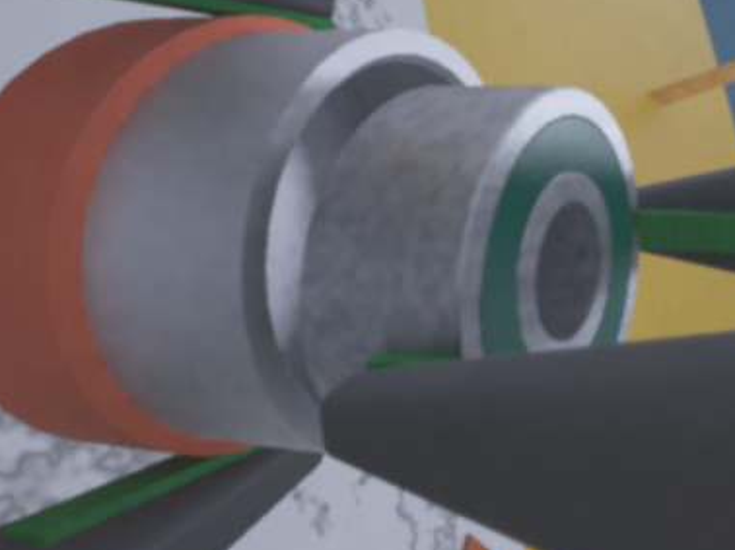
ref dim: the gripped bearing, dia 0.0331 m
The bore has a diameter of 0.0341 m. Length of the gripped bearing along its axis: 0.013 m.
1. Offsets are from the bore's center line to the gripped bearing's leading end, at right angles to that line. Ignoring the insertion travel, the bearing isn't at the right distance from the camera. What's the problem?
It's too close to the camera.
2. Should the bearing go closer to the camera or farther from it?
Farther
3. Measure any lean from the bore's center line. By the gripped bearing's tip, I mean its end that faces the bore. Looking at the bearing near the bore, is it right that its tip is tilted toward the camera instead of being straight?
No
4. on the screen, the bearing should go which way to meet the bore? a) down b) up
b
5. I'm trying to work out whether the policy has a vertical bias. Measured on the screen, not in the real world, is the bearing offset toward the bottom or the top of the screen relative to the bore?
Bottom
